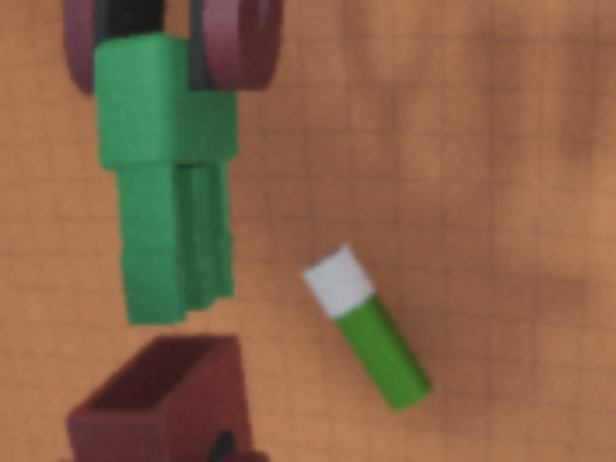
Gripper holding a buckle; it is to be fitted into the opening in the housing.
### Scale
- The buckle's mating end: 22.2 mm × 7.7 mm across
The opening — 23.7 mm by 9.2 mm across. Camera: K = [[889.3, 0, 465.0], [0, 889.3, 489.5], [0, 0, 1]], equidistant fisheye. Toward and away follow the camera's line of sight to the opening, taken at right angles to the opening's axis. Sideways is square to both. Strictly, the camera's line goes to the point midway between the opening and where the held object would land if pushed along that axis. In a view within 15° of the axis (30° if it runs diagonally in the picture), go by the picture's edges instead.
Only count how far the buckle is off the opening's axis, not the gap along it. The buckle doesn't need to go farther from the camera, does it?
No, it doesn't.
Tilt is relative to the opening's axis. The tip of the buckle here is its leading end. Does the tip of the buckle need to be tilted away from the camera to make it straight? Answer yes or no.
yes
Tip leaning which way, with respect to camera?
Toward the camera.
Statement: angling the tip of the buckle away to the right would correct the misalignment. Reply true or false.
true
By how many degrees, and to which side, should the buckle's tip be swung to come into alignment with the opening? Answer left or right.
3.2 degrees, right
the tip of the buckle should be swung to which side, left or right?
right
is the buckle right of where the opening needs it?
yes
